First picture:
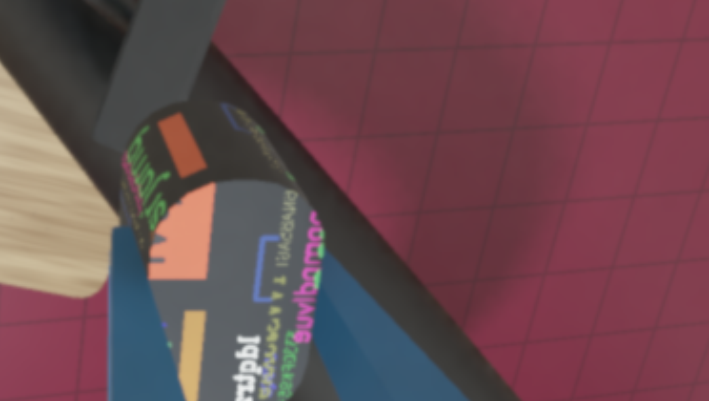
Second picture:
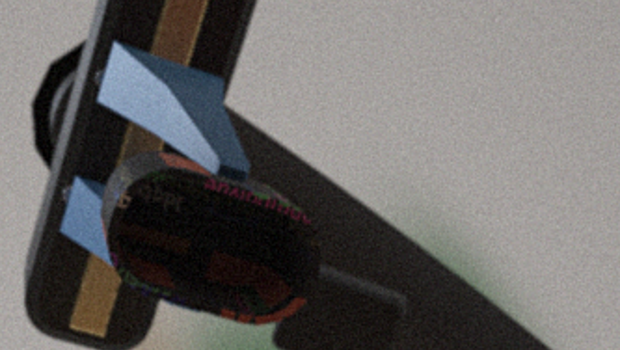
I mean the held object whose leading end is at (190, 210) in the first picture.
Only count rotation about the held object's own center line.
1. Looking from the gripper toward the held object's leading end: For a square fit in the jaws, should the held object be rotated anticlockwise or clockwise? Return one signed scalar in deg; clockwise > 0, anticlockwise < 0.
0
